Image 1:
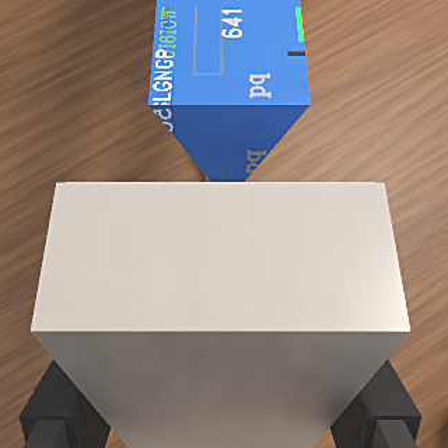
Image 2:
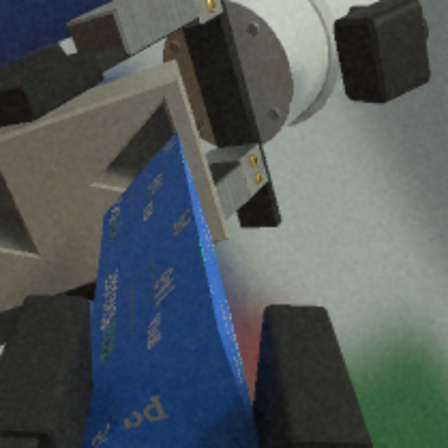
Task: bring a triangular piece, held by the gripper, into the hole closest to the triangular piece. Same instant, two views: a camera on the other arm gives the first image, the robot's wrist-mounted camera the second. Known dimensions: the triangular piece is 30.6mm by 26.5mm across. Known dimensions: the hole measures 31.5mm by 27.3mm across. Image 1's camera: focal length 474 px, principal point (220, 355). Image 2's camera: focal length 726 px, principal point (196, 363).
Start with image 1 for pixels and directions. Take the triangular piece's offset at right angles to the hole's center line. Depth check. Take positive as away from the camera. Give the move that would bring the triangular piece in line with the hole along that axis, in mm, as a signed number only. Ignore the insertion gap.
+2

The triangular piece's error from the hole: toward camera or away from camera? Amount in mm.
Toward camera, 2 mm.

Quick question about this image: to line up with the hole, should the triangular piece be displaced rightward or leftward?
It should be displaced rightward.

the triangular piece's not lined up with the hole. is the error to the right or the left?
to the left

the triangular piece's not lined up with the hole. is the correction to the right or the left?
to the right
